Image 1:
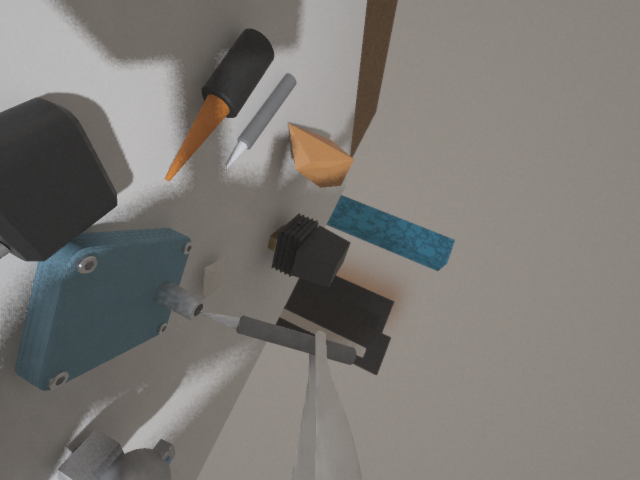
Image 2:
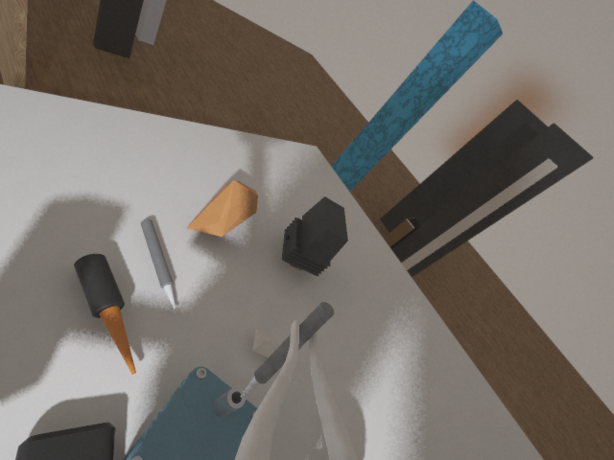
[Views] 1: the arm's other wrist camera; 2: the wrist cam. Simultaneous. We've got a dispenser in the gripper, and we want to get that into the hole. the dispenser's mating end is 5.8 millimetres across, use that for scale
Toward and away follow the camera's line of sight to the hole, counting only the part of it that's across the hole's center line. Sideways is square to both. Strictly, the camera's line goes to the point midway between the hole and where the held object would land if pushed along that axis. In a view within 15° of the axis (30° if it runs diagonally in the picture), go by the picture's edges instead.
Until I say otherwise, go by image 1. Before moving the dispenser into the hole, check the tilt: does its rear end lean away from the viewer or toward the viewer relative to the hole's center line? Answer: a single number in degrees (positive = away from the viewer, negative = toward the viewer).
15
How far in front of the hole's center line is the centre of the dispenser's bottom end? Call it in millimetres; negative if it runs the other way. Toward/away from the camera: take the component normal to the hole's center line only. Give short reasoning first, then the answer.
Image 1: tip at (200, 312), hole at (198, 309)
Image 2: tip at (241, 396), hole at (236, 397)
Let g be the gap along the axis, d the offset away from image 1's camera, and s the offset downward in image 1
s ≈ 0.8 mm
In image 1 it looks 1.4 mm out along the axis: 0.91 g + 0.41 d = 1.4
In image 2 it looks 2.4 mm out along the axis: 0.47 g + 0.88 d - 0.04 s = 2.4
Solving: g = 0.4 mm, d = 2.6 mm
Answer: -2.6
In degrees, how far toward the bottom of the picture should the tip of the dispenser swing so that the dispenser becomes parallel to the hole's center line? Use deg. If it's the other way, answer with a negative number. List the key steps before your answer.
Tip at (200, 312)
50 mm back along its center line: (298, 341)
If it were straight, that would be at (292, 360)
The difference has a component of 20.5 px toward the top of the picture
At about 2.2 px/mm, that's 20.5 / 2.2 = 9.3 mm
Its rear end leans asin(9.3 / 50) = 11° that way, so its tip points toward the bottom of the picture
Answer: -11
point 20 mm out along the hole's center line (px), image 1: (234, 328)
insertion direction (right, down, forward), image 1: [-0.90, -0.39, 0.18]
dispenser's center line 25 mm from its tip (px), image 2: (265, 371)
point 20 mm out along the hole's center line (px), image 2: (252, 387)
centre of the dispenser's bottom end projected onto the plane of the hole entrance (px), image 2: (240, 396)
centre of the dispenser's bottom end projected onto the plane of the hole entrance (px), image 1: (199, 312)
